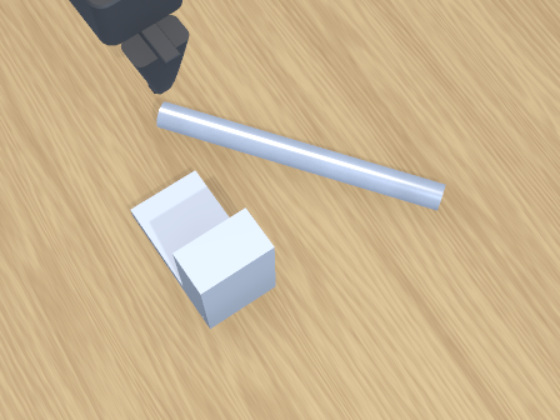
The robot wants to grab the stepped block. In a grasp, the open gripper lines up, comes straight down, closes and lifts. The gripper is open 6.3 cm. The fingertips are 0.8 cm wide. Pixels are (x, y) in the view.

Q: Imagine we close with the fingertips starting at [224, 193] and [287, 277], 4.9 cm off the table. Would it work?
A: Yes
